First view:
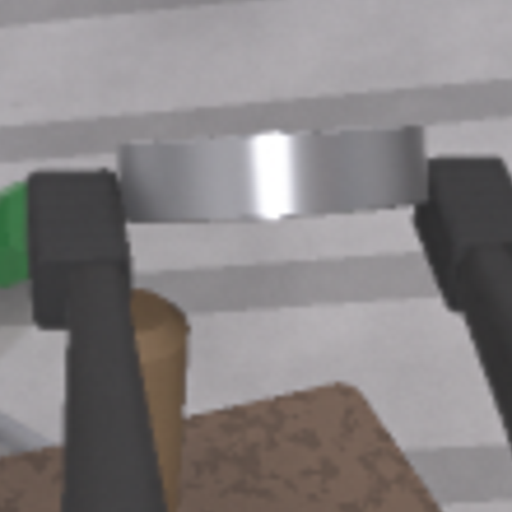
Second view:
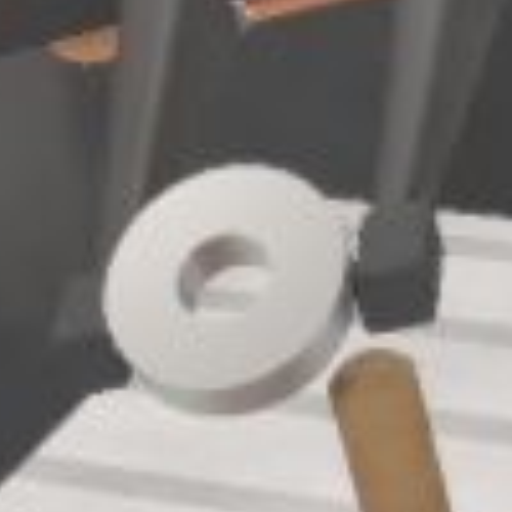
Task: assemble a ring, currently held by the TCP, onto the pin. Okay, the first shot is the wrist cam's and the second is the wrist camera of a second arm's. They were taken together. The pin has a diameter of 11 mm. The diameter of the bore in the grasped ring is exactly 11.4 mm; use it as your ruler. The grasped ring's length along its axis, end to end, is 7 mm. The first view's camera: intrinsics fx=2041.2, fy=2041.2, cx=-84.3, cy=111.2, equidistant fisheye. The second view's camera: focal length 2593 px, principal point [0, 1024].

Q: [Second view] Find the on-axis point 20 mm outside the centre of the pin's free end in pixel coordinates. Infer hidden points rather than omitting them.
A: [326, 208]
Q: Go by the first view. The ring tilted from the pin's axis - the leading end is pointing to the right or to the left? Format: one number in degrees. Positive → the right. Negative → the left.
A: 7
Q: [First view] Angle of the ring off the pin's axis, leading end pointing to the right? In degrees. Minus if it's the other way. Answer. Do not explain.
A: 7
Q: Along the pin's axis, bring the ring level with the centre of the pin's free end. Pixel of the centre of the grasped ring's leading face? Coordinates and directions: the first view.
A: [267, 300]
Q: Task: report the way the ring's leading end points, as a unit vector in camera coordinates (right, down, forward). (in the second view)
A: [0.34, 0.26, 0.90]
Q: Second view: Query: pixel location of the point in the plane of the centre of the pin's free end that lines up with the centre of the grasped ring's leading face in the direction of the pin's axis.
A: [261, 386]
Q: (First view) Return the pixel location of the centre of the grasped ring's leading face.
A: [275, 211]
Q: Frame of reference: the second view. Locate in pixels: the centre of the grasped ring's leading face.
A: [239, 308]
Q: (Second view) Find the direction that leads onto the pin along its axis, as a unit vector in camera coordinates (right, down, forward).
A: [0.32, 0.74, 0.60]
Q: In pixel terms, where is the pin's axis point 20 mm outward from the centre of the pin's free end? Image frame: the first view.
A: [140, 135]
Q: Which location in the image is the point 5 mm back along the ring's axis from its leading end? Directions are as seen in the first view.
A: [271, 157]
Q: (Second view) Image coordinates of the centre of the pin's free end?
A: [367, 361]
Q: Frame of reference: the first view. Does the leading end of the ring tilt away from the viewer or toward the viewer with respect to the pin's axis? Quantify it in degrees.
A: 33° toward
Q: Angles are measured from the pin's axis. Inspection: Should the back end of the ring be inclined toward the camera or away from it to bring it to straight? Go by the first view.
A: The back end should be inclined 33° toward the camera.
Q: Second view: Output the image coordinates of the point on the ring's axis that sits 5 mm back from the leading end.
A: [227, 286]
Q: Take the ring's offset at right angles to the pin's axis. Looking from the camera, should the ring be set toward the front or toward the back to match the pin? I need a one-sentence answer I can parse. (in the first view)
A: It should be set toward the front.
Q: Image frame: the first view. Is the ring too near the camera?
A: No
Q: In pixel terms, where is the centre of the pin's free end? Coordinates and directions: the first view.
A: [133, 310]
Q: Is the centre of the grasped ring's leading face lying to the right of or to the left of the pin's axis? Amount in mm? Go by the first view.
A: 12.8 mm right
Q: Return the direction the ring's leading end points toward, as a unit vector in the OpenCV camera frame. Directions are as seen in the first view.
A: [0.06, 1.00, -0.01]
